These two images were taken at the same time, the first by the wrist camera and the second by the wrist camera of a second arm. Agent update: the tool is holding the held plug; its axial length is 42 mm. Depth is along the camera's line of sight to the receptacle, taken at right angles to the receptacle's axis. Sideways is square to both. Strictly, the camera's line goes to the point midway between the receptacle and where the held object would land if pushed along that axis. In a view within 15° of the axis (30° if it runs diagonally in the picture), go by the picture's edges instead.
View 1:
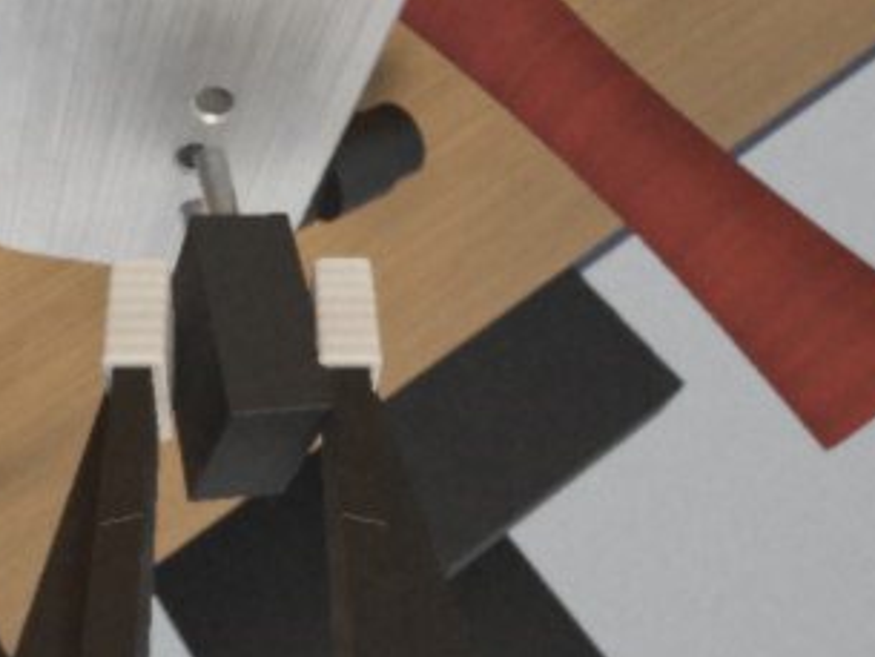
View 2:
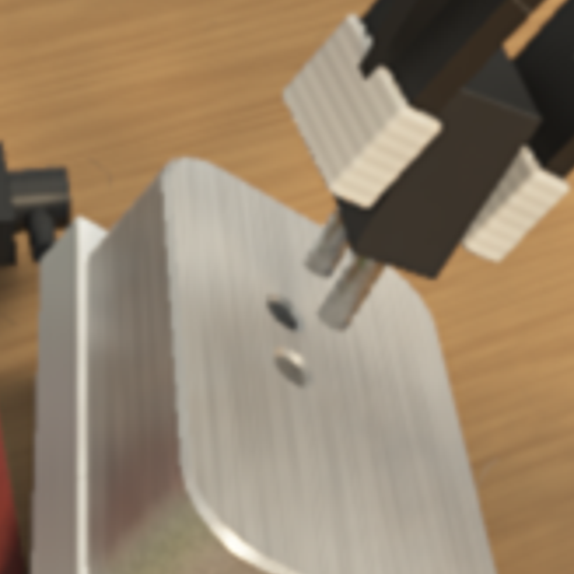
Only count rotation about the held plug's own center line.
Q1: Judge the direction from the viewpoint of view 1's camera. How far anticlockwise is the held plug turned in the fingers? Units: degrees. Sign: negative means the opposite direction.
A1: -13

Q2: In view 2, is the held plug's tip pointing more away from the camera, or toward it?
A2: Away
